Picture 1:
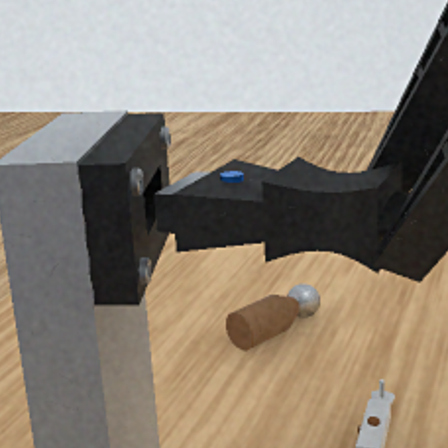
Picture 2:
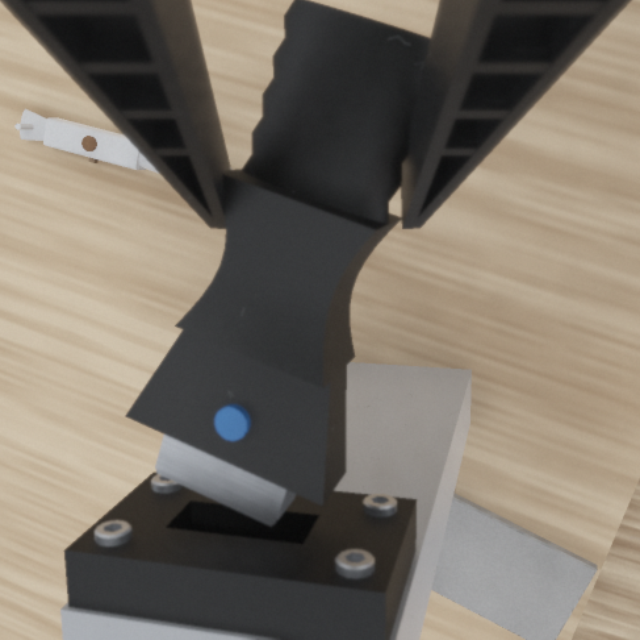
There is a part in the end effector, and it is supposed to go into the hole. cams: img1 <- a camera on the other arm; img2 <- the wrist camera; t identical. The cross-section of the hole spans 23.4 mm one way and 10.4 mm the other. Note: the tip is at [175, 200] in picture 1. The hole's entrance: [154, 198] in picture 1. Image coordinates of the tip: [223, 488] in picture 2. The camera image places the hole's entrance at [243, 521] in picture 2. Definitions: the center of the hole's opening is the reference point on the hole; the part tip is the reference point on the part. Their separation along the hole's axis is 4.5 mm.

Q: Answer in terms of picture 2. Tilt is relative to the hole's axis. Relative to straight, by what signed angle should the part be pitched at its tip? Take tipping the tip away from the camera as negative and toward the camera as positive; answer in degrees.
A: +8°
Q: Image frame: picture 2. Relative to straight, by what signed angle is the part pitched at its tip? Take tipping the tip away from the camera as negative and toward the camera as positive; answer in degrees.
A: -8°
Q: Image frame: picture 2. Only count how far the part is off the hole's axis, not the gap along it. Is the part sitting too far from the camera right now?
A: Yes
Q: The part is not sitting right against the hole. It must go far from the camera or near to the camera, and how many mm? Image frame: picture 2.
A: Near to the camera, by 3 mm.
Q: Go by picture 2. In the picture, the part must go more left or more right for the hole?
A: More right
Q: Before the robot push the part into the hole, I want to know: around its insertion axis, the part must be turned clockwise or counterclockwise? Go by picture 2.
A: Counterclockwise
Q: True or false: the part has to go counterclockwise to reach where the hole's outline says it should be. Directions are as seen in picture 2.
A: True.
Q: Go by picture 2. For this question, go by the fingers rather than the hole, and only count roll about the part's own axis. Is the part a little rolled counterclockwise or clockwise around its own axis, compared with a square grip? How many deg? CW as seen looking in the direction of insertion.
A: 18 degrees clockwise
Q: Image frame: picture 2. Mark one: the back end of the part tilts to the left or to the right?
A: right
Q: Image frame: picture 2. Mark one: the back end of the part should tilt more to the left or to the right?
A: left
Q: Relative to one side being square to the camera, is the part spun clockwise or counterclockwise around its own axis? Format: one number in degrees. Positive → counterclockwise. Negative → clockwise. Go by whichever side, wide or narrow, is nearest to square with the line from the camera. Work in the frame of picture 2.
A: -16
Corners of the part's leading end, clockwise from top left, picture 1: [153, 193], [193, 172], [195, 206], [156, 230]
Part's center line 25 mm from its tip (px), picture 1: [273, 206]
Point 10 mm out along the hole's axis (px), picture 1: [195, 197]
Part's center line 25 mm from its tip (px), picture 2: [265, 354]
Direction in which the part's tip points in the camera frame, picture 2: [-0.29, 0.91, 0.29]
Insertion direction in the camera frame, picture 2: [0.01, 0.98, 0.20]
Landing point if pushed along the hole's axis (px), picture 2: [224, 513]
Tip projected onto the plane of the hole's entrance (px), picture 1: [157, 200]
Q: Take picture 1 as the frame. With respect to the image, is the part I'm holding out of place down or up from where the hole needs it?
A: down
